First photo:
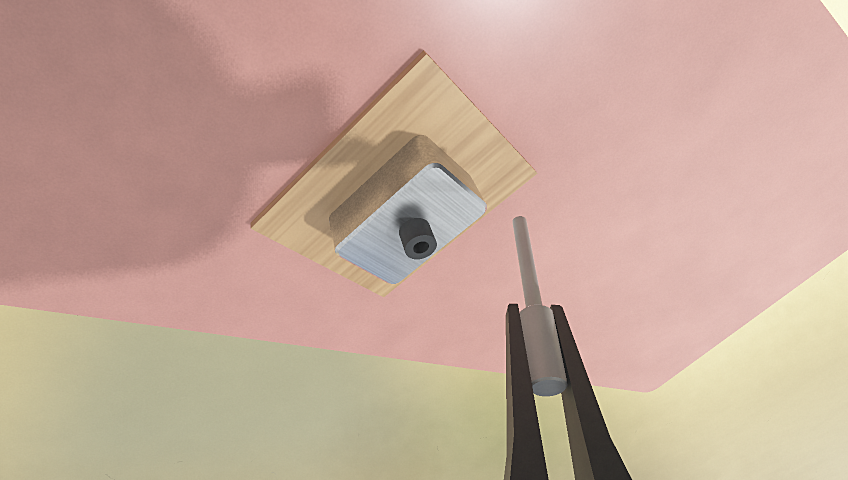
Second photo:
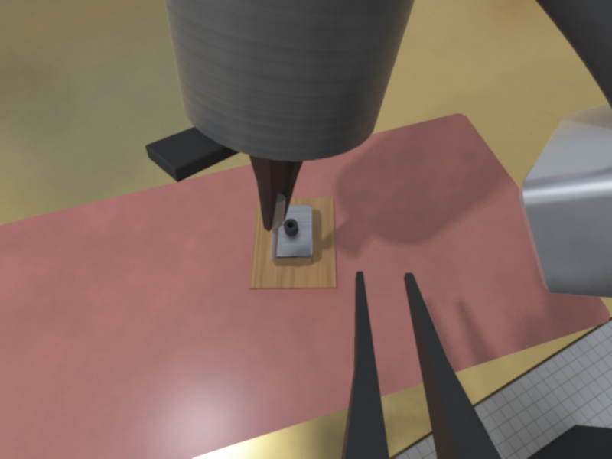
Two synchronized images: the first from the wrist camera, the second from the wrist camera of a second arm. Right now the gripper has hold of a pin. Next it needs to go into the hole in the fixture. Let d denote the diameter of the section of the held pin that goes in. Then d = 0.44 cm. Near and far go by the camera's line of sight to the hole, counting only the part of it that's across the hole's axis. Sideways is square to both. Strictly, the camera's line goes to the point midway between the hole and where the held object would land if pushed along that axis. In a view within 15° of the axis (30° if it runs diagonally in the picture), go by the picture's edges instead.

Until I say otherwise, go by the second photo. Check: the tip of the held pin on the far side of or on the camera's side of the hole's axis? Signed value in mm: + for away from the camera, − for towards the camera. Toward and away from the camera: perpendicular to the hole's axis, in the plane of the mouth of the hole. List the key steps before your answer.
The second photo: tip at (273, 257), hole at (290, 224)
The first photo: tip at (519, 221), hole at (421, 247)
Let g be the gap along the axis, d the offset away from the second photo's camera, and s the offset to the right in the second photo
s ≈ -17.8 mm
In the second photo it looks -19.8 mm out along the axis: 0.5 g + 0.87 d + 0.06 s = -19.8
In the first photo it looks 3.2 mm out along the axis: 0.73 g + 0.45 d - 0.51 s = 3.2
Solving: g = 8.1 mm, d = -26.2 mm
So: -26.2
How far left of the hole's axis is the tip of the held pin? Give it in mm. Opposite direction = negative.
17.8
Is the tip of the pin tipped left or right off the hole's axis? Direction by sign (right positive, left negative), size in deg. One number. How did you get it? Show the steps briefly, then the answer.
Tip at (273, 257)
50 mm back along its center line: (277, 205)
If it were straight, that would be at (260, 221)
The difference has a component of 19.5 px right
At about 1.78 px/mm, that's 19.5 / 1.78 = 11.0 mm
Its tail end leans asin(11.0 / 50) = 13° that way, so its tip points left
So: -13
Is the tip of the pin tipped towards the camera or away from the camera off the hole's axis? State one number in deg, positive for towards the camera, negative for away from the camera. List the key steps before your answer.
If it were straight, the pin would be seen about 25° from end-on
It's seen about 36° from end-on
Its tail end leans 36 - 25 = 11° away from the camera, so its tip points towards the camera
So: 11
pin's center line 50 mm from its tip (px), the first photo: (544, 364)
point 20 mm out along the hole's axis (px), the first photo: (438, 293)
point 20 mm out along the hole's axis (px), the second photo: (288, 211)
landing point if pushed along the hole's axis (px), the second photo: (274, 261)
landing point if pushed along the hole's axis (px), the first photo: (509, 205)
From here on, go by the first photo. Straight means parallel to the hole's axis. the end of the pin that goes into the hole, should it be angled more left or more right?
left
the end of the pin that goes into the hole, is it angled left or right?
right
